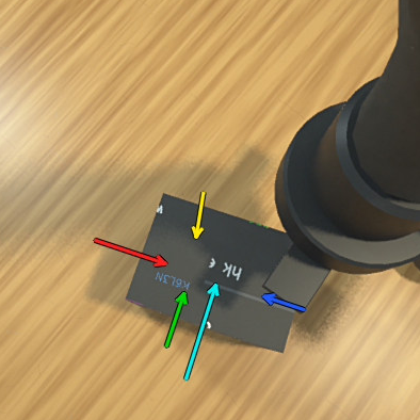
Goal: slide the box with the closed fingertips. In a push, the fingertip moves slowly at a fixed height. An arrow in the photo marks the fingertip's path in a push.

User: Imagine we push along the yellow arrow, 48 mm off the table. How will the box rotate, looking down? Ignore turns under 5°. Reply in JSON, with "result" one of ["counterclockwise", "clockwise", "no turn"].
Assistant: {"result": "counterclockwise"}
